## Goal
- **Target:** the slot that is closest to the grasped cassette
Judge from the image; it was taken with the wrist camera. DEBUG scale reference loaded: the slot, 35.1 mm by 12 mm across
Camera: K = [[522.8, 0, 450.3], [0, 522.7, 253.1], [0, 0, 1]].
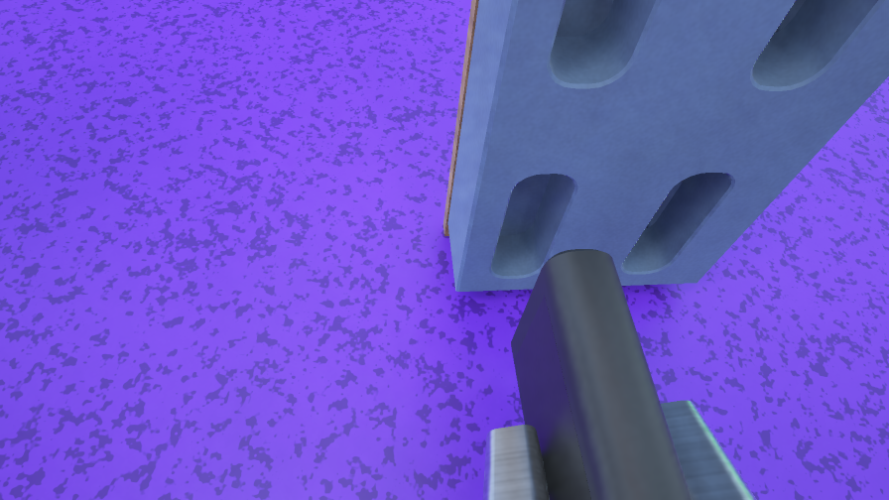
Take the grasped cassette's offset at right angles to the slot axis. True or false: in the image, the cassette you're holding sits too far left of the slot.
False
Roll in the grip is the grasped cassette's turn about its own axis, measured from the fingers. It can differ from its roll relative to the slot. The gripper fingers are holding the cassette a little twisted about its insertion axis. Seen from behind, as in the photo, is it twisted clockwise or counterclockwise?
Clockwise
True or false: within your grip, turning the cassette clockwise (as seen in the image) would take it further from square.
True
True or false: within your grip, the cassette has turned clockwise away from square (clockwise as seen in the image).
True
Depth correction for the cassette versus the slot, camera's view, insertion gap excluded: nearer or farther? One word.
farther
